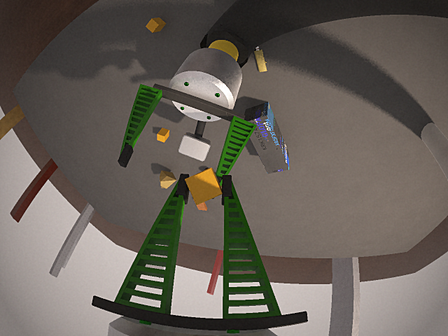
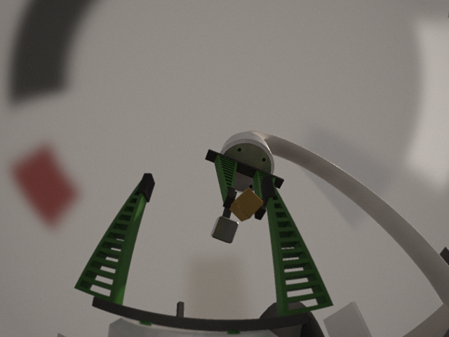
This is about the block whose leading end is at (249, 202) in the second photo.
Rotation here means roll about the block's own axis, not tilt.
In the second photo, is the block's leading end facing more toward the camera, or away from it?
toward
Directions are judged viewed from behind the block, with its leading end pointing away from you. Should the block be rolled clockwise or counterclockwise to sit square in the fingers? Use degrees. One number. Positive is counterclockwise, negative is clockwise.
-25.5
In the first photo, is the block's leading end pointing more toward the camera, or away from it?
away
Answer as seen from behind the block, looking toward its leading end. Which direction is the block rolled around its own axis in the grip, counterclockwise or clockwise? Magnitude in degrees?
25.5° counterclockwise
